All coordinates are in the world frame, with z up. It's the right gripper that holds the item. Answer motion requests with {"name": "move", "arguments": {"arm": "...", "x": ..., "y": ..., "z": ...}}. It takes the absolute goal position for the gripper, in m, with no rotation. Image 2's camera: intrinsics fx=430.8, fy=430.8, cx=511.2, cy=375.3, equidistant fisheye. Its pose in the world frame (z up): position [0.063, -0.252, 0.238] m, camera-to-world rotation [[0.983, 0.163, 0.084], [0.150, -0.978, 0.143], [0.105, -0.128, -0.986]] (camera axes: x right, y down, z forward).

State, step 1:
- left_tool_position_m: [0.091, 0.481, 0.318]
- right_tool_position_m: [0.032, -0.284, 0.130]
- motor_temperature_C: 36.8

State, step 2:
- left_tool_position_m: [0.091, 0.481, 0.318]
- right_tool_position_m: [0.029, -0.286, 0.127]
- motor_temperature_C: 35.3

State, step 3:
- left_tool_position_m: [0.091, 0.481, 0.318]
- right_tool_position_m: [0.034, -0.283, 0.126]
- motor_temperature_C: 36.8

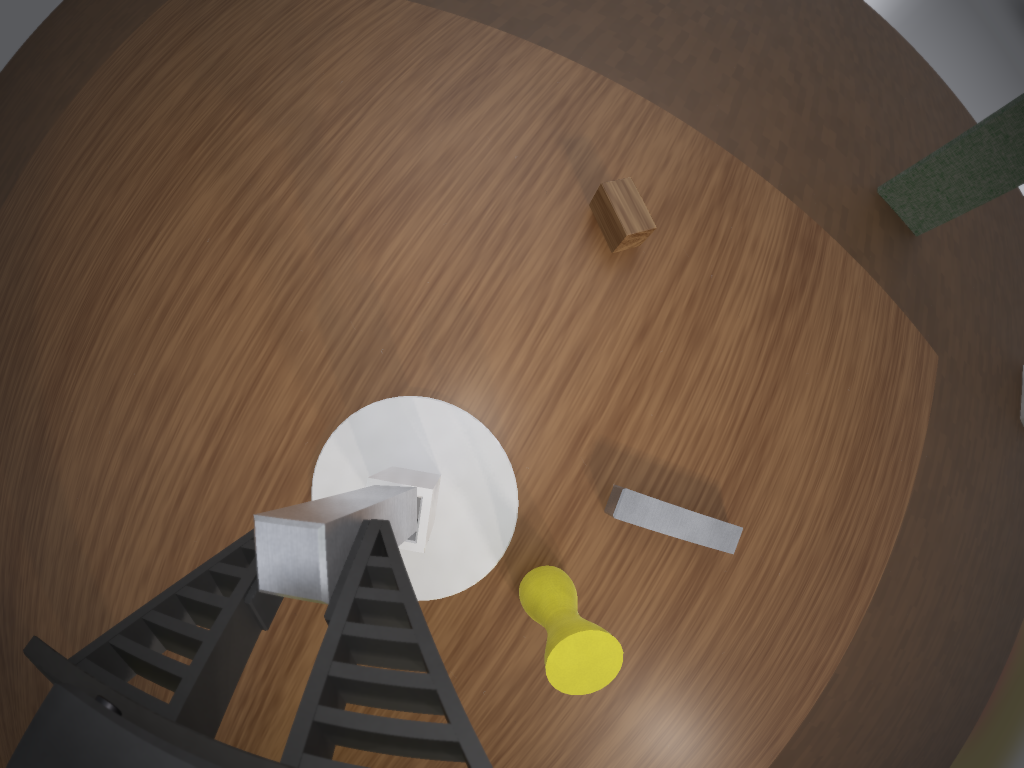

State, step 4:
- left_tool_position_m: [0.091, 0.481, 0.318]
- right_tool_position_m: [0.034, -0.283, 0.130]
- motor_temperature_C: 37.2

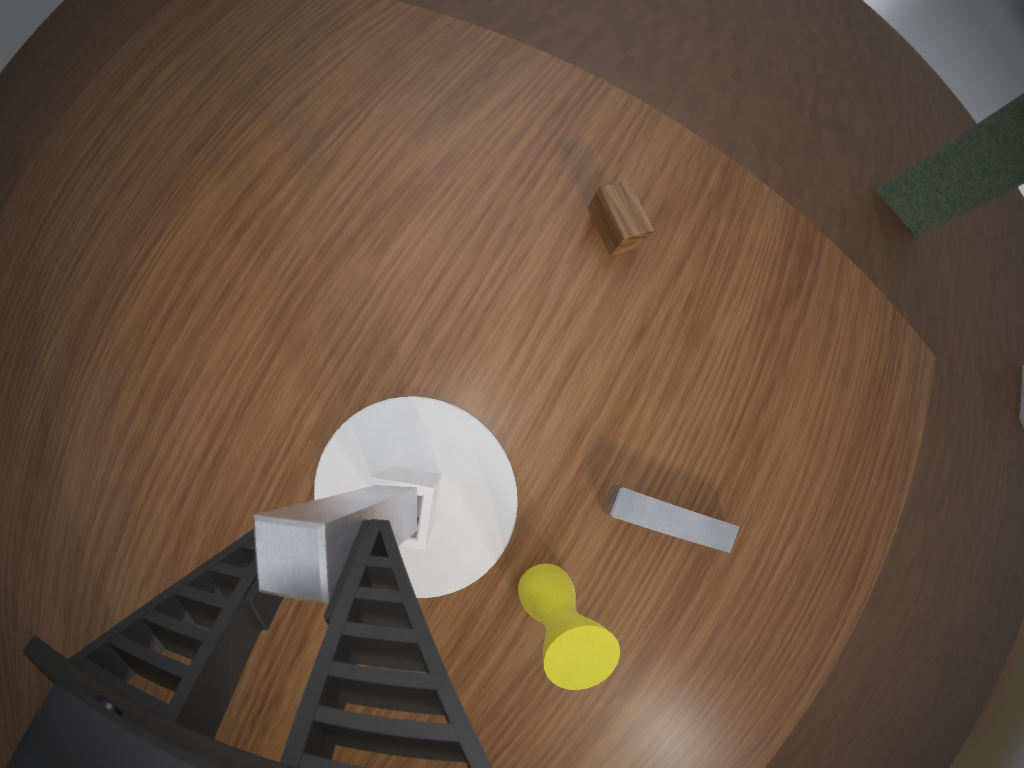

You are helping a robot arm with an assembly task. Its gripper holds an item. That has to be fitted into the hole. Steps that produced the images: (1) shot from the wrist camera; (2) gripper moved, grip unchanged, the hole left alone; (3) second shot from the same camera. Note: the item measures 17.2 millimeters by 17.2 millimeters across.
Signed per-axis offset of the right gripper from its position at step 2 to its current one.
[0.005, 0.003, 0.003]
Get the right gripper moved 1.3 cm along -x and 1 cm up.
{"name": "move", "arguments": {"arm": "right", "x": 0.021, "y": -0.283, "z": 0.140}}
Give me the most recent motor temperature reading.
37.2 C
